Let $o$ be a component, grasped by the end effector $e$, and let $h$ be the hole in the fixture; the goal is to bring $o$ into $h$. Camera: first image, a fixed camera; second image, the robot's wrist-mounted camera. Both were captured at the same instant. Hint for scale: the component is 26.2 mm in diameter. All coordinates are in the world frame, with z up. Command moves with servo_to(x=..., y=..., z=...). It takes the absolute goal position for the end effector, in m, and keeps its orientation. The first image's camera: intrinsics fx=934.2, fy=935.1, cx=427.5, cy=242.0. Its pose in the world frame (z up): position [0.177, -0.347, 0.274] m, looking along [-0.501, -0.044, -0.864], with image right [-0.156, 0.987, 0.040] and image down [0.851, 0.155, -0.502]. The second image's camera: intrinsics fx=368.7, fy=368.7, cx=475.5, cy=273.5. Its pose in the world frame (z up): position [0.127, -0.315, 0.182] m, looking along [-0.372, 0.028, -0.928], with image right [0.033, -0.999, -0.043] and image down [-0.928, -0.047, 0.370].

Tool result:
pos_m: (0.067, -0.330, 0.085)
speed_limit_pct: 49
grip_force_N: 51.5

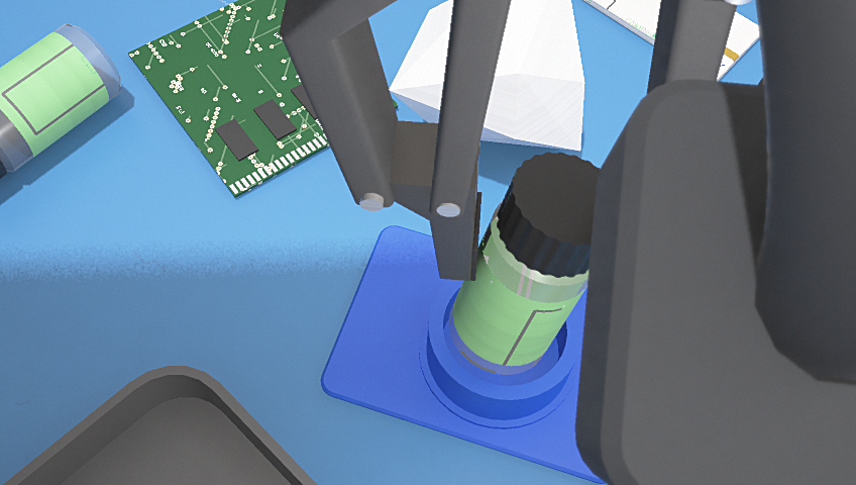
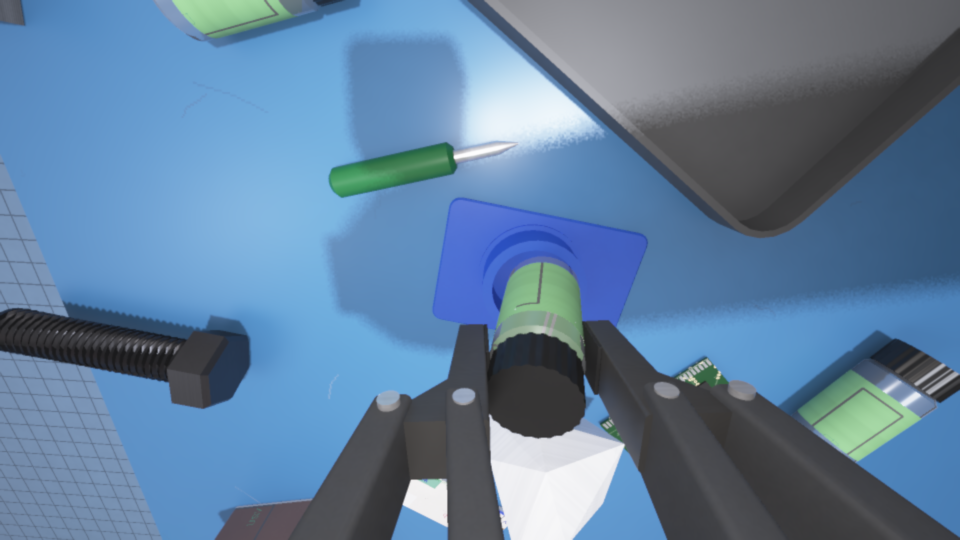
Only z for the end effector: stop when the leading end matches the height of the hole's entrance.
servo_to(x=0.067, y=-0.330, z=0.080)
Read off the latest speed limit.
49%
